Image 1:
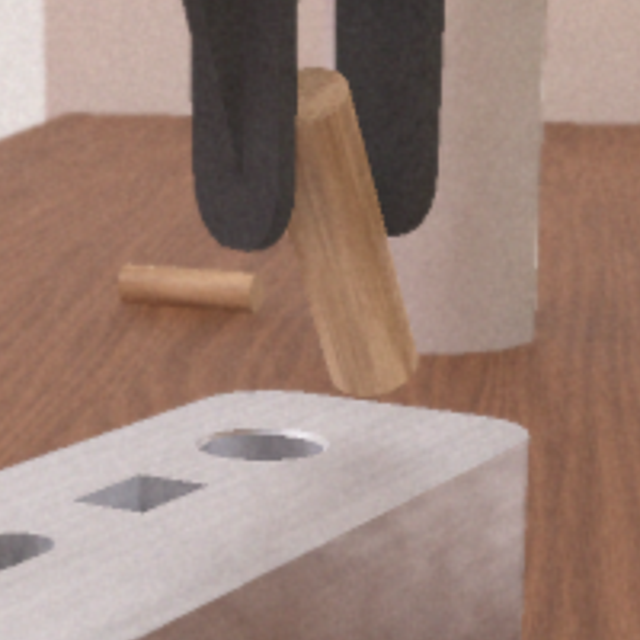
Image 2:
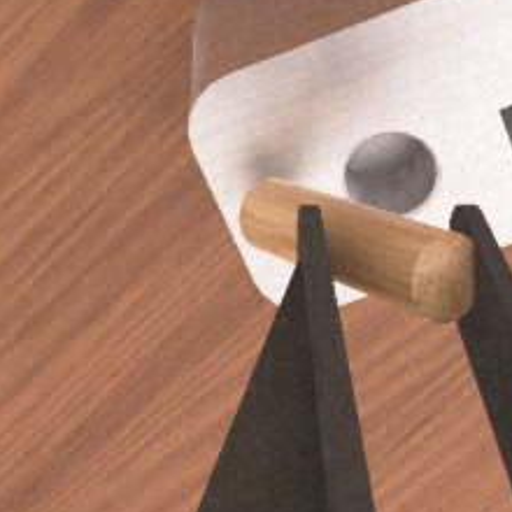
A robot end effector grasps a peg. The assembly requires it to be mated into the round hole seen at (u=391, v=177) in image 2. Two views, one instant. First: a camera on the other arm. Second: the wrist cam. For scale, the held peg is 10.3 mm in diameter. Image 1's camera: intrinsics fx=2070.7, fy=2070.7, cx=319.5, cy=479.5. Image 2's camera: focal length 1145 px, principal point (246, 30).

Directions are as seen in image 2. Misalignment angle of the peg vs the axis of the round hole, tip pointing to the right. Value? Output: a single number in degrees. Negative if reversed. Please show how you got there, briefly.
Tip at (270, 214)
30 mm back along its center line: (404, 262)
If it were straight, that would be at (282, 340)
The difference has a component of 135.0 px to the right
At about 8.55 px/mm, that's 135.0 / 8.55 = 15.8 mm
Its rear end leans asin(15.8 / 30) = 32° that way, so its tip points to the left
So: -32
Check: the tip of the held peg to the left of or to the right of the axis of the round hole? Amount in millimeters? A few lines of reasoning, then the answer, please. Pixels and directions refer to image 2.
Tip at (270, 214), round hole at (391, 177)
Gap along the axis ≈ 6.2 mm
Pushed straight in, it lands at (268, 193)
Its miss has a component of 123.5 px to the left
Scale that way ≈ 6.87 px/mm
Offset = 123.5 / 6.87 = 18.0 mm
So: 18.0 mm left
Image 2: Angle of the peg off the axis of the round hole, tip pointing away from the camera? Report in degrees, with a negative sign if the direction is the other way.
9
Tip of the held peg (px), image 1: (374, 365)
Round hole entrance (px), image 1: (262, 443)
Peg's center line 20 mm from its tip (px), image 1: (336, 231)
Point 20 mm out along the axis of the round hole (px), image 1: (262, 262)
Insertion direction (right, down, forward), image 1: [-0.01, 0.97, 0.26]
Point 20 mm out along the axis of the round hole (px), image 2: (413, 248)
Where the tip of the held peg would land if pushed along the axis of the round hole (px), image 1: (373, 417)
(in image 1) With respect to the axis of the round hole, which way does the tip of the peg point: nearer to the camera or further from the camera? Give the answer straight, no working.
Further
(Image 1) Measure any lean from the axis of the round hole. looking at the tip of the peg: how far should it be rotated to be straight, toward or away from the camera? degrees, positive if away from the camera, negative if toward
-31°
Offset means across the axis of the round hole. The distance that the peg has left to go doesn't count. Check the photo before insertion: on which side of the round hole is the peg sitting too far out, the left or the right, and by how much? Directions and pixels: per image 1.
The right, 12.5 mm
